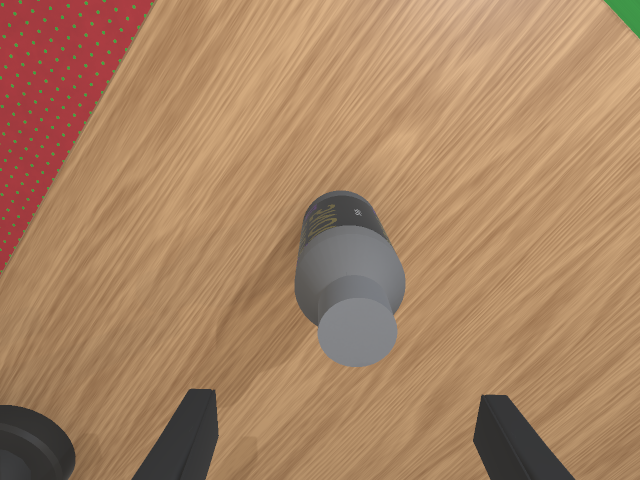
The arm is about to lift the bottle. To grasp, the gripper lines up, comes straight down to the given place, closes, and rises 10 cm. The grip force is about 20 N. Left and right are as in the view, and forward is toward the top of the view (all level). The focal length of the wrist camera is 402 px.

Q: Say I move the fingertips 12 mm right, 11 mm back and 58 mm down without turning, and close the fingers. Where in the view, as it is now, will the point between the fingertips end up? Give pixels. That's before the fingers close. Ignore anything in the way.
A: (366, 337)

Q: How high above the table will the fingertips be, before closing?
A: 98 mm

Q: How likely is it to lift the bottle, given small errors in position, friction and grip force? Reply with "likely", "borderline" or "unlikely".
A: unlikely

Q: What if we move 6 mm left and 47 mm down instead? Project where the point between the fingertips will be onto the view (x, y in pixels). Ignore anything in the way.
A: (325, 328)

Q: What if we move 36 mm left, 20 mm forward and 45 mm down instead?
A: (244, 284)

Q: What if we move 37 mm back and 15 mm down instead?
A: (342, 467)

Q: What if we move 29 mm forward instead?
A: (349, 327)
